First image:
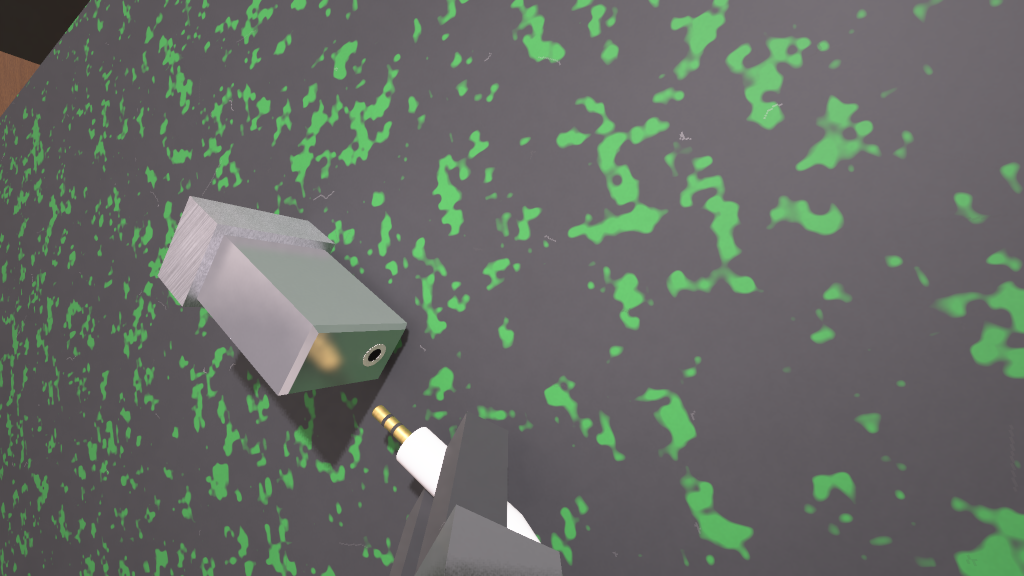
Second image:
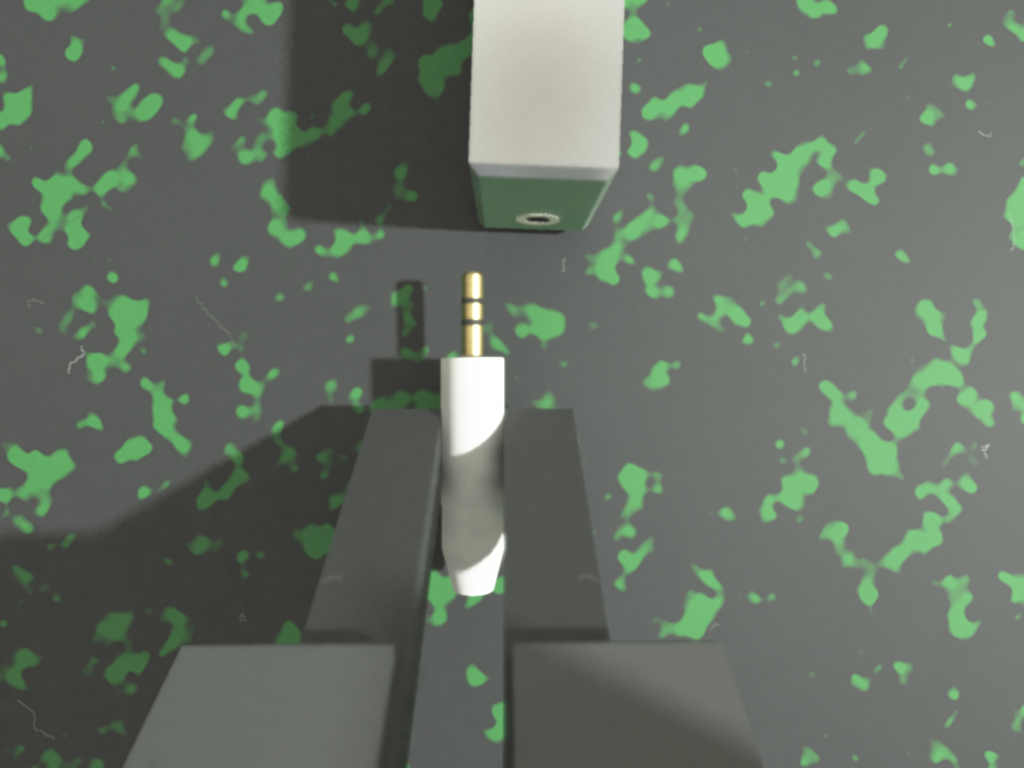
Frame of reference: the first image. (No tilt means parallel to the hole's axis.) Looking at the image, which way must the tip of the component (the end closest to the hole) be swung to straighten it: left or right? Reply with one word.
right
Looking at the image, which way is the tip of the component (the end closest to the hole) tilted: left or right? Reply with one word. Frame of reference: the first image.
left
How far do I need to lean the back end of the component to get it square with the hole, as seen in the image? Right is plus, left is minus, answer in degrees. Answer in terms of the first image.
-2°
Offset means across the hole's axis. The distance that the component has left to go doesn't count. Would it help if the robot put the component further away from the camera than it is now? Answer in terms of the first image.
No
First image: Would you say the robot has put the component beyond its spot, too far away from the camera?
Yes
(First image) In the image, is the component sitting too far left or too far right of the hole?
Left
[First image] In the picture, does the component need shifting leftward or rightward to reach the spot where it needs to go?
It needs shifting rightward.
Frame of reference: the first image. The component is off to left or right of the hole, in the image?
Left
